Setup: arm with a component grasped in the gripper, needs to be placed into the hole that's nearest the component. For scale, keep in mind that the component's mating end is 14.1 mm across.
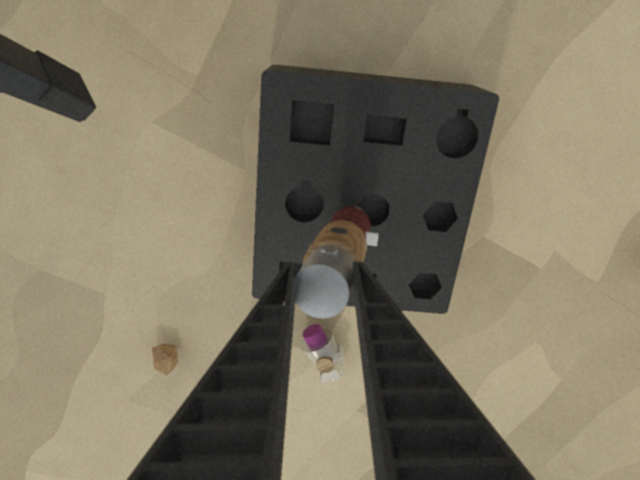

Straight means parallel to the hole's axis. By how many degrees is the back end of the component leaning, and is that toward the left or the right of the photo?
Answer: 8°, toward the left.
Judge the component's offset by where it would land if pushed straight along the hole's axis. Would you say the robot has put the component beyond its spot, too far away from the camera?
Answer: Yes
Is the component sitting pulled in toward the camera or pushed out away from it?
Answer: Pushed out away from the camera, 1 mm.
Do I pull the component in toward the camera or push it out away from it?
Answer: Pull it in toward the camera, 1 mm.
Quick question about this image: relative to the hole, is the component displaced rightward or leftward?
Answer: It's displaced leftward.
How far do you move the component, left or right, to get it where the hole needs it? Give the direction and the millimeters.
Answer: 10 mm right
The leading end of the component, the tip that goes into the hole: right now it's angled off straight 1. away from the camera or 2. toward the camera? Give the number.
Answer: 1
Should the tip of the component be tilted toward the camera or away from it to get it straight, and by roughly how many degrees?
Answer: Toward the camera, 10°
